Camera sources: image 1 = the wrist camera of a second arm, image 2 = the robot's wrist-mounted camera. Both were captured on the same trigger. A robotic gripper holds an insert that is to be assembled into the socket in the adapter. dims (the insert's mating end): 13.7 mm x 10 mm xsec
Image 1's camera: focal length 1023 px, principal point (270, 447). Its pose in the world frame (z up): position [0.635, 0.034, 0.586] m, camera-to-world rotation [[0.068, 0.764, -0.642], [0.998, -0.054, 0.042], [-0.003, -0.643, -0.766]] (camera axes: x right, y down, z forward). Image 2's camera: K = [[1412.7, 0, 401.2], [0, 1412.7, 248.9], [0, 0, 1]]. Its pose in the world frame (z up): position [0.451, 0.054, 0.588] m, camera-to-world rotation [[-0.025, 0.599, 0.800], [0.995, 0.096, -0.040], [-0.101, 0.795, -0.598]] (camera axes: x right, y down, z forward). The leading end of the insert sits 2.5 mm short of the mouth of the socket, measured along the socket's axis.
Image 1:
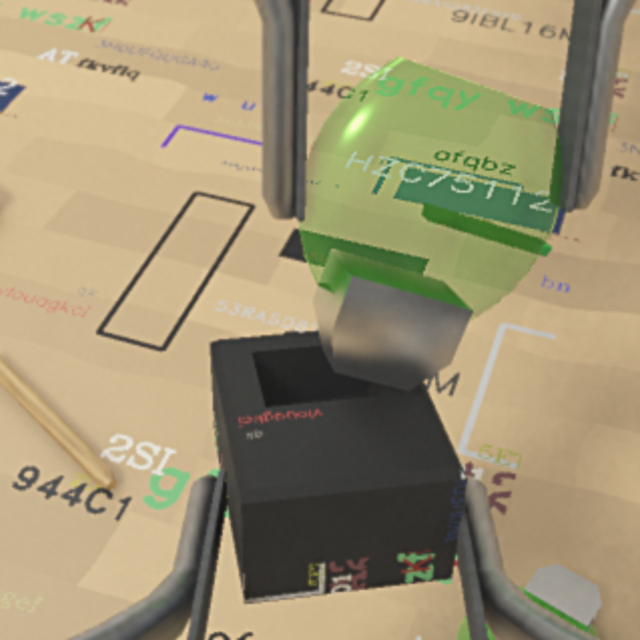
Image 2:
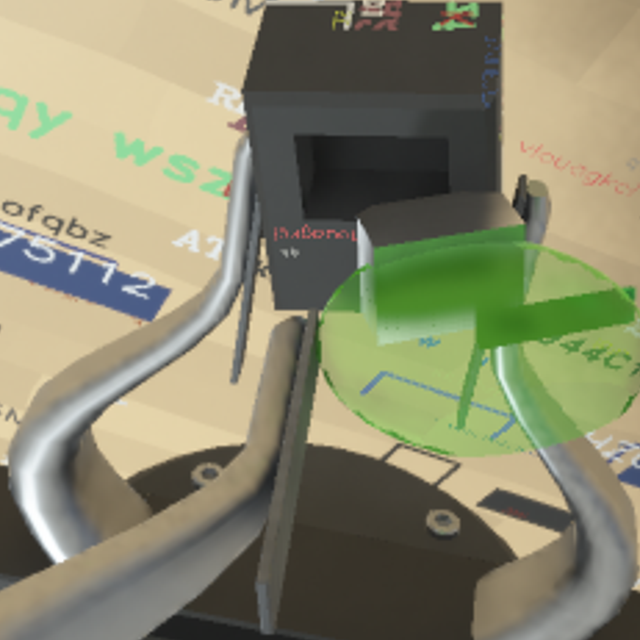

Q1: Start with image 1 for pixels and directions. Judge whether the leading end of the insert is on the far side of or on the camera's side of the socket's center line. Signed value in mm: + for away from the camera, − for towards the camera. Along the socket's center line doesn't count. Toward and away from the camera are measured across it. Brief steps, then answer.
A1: Image 1: tip at (365, 370), socket at (320, 372)
Image 2: tip at (417, 228), socket at (373, 180)
Let g be the gap along the axis, d the offset away from image 1's camera, and s the offset to the right in image 1
s ≈ 5.0 mm
In image 1 it looks 0.4 mm out along the axis: 0.81 g + 0.59 d - 0.02 s = 0.4
In image 2 it looks 3.9 mm out along the axis: 0.66 g - 0.75 d + 0.04 s = 3.9
Solving: g = 2.6 mm, d = -2.7 mm
Answer: -2.7

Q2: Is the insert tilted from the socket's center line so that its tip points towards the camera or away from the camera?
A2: Towards

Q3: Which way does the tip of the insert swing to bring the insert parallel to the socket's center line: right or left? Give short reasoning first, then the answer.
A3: Tip at (365, 370)
30 mm back along its center line: (470, 97)
If it were straight, that would be at (382, 103)
The difference has a component of 94.0 px right
At about 10.62 px/mm, that's 94.0 / 10.62 = 8.9 mm
Its back end leans asin(8.9 / 30) = 17° that way, so its tip points left
Answer: Right
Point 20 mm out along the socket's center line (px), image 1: (325, 212)
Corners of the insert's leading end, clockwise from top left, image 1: (322, 350), (393, 368), (408, 391), (334, 372)
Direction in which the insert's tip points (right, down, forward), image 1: [-0.31, 0.87, 0.39]
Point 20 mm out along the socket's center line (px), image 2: (349, 333)
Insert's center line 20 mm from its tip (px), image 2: (483, 340)
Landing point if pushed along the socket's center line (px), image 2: (419, 210)
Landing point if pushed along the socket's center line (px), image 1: (363, 388)

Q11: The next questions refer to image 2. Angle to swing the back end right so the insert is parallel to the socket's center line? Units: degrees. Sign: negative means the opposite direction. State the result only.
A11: -19

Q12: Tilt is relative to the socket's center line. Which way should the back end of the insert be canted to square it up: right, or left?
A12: It should be canted left.

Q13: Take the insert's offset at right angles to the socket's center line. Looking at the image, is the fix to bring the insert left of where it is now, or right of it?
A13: The fix is to bring it left.

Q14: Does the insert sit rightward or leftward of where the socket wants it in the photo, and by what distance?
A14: Rightward, 4.7 mm
